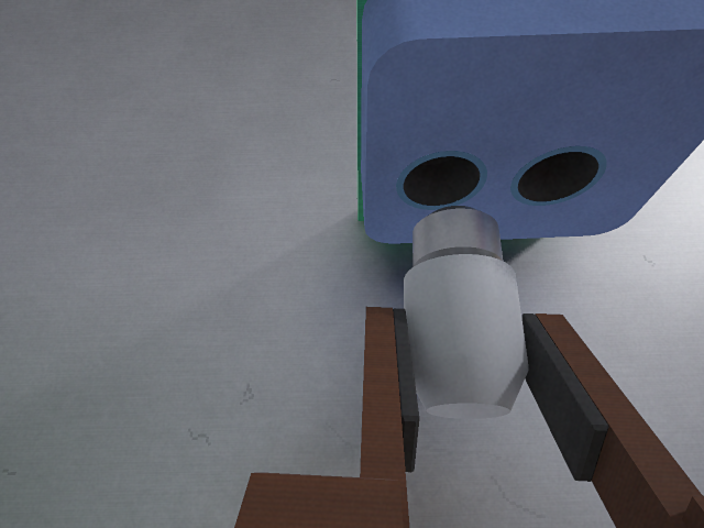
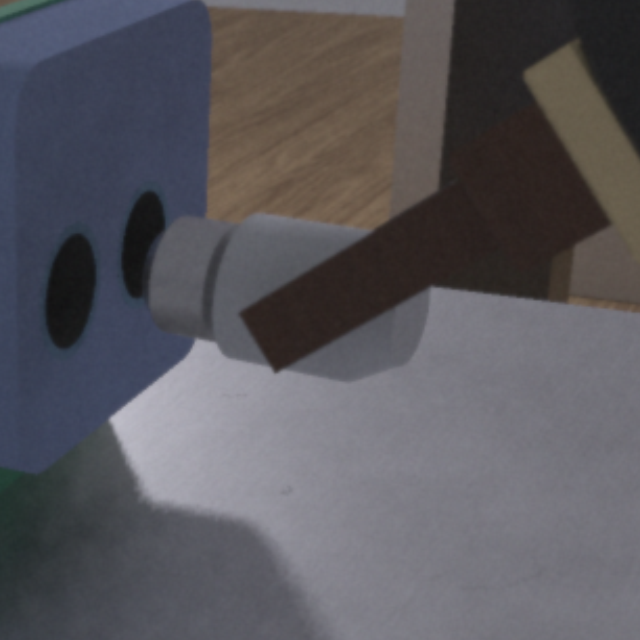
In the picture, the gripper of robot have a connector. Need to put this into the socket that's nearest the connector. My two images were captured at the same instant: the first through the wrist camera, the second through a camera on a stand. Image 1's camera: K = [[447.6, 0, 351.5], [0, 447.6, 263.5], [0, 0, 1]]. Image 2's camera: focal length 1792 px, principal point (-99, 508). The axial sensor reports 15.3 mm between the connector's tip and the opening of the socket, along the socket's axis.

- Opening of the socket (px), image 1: (441, 182)
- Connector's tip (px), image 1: (454, 222)
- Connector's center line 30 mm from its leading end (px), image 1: (463, 359)
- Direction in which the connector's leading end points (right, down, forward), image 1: [0.05, -0.88, 0.47]
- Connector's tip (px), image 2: (161, 271)
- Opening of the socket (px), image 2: (70, 291)
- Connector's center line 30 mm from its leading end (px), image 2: (348, 305)
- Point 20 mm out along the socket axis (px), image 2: (190, 307)
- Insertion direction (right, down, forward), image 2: [-0.86, -0.18, 0.48]
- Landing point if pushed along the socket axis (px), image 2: (70, 260)
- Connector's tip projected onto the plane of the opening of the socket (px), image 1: (444, 168)

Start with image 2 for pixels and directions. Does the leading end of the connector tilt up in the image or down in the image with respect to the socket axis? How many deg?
Up, 3 deg

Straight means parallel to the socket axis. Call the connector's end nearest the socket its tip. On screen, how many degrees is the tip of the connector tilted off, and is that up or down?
3°, up

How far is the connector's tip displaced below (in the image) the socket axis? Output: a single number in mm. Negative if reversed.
-4.9

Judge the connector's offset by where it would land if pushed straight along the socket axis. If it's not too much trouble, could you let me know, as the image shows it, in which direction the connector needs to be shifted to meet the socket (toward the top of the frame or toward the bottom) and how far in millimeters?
Toward the bottom of the frame, 4.9 mm

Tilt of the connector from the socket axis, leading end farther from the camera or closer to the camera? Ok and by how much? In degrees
Farther, 4 deg

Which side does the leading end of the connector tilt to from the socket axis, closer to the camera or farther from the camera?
Farther

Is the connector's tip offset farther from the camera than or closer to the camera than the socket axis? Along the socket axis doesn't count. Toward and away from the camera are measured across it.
Closer

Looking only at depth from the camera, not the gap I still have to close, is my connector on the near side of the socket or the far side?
It's on the near side.
